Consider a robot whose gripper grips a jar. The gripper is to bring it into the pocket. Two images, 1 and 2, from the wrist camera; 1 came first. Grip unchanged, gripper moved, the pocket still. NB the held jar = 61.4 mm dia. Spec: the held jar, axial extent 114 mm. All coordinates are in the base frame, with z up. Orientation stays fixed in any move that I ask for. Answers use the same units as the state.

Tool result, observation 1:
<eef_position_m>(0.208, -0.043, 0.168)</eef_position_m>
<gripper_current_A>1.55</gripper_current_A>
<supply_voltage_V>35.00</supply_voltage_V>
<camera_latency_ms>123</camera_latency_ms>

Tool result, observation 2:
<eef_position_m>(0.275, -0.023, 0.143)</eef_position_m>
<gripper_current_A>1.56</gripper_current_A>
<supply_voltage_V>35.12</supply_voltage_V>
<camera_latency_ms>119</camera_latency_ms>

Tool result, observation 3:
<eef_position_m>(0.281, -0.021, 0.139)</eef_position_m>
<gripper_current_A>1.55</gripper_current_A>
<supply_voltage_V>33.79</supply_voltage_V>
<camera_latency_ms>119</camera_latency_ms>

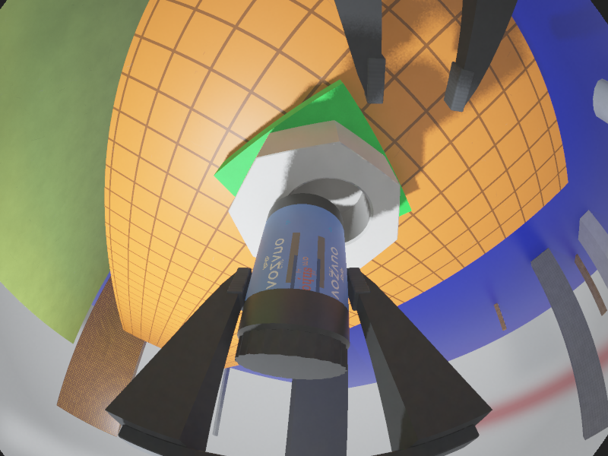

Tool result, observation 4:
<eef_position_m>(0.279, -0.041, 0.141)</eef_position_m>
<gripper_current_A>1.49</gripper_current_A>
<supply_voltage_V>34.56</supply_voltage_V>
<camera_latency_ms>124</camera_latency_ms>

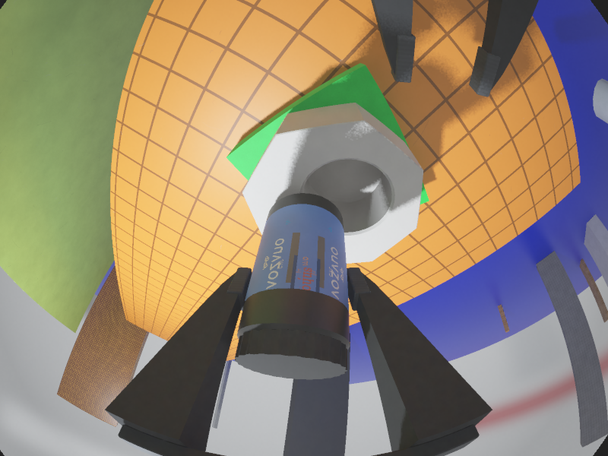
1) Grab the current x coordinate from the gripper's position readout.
0.279 m
